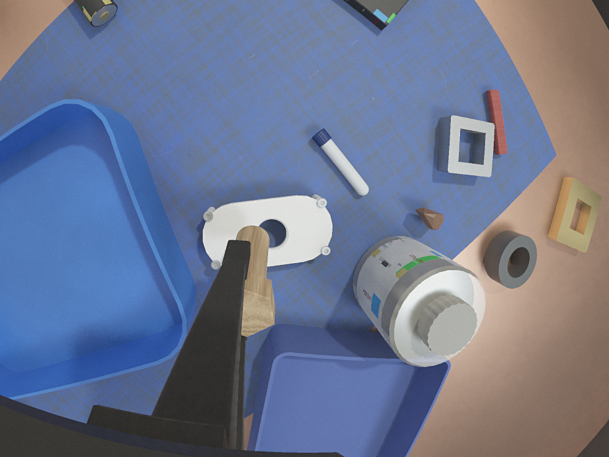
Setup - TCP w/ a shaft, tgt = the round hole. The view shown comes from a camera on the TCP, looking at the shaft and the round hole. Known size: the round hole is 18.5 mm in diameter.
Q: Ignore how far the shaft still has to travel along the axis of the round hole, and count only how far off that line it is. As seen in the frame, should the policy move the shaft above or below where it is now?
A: Below
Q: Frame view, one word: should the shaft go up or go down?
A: down
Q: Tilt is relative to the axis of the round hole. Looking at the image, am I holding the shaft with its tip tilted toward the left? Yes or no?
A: No
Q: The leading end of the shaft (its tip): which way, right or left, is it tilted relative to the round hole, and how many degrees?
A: Right, 6°
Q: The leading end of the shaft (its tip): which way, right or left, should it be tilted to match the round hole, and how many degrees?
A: Left, 6°
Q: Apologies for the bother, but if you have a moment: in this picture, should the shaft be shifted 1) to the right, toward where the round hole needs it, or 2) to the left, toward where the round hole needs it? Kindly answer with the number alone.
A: 1
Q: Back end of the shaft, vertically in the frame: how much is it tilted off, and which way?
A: 18°, down
